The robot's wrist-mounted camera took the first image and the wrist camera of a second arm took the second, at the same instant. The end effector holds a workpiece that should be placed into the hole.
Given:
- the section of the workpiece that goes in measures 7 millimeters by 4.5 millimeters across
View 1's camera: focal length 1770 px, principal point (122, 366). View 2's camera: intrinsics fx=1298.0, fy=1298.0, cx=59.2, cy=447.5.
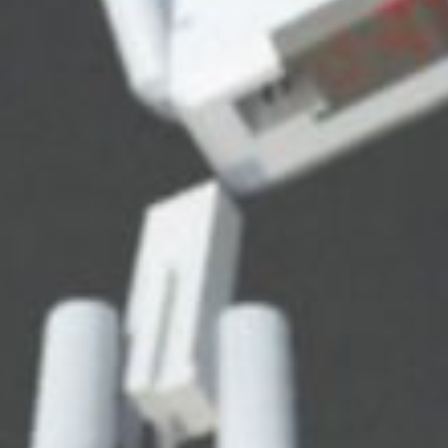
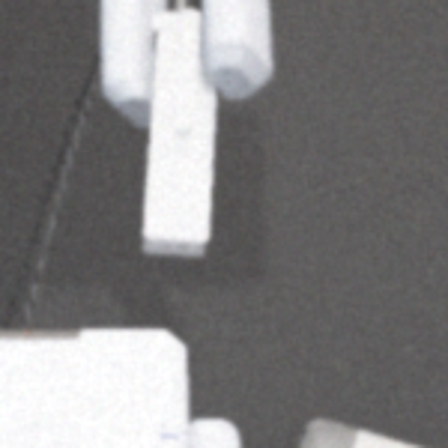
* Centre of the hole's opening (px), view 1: (278, 104)
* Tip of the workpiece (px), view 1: (195, 212)
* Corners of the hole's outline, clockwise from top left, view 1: (229, 101), (301, 64), (327, 106), (256, 142)
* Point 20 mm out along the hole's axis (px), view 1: (286, 223)
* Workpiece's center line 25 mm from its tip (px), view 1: (166, 387)
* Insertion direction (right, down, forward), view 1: [0.04, -0.62, 0.78]
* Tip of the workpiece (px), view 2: (174, 247)
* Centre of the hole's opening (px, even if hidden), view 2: (99, 344)
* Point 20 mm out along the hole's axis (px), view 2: (98, 186)
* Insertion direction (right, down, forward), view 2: [0.00, 0.95, -0.30]
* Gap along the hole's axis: 12 mm
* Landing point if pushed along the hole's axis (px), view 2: (177, 343)
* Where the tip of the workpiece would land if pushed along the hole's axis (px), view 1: (196, 142)

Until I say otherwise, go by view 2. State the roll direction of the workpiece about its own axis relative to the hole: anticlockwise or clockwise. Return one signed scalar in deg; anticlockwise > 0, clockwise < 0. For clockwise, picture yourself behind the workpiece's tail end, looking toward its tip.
-1

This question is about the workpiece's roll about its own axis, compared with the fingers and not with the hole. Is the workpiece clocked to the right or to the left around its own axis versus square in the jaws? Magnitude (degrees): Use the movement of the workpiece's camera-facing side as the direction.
Right, 31°

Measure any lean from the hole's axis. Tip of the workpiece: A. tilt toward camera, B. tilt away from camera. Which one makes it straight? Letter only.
A

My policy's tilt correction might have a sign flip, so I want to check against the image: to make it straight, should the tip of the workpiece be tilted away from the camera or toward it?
The tip should be tilted toward the camera.

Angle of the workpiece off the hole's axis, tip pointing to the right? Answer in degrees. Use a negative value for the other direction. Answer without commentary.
-5
